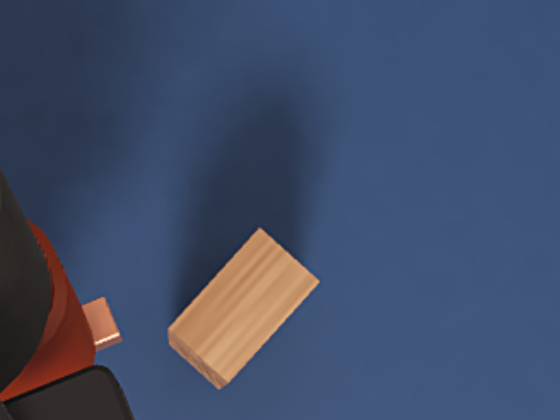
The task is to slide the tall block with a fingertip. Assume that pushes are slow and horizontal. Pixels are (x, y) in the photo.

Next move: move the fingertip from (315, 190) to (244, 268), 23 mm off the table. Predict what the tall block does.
It slides, and turns counterclockwise by about 10° (seen from above).
